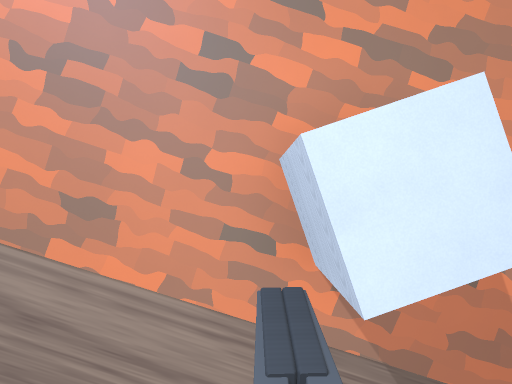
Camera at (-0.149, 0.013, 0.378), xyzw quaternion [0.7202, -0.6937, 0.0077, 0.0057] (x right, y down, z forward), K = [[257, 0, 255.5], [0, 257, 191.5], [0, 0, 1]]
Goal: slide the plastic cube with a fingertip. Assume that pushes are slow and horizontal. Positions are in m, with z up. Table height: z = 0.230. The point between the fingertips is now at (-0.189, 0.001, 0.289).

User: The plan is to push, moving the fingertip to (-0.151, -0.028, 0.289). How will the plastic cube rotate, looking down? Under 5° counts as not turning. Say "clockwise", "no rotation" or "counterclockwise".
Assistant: clockwise

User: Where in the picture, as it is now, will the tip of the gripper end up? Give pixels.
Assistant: (368, 202)

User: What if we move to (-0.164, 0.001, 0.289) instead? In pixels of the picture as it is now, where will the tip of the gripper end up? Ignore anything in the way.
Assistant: (283, 236)

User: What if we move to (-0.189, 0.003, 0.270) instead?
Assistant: (270, 288)

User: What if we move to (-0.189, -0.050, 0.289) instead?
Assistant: (427, 313)

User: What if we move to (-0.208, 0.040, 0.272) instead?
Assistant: (178, 333)
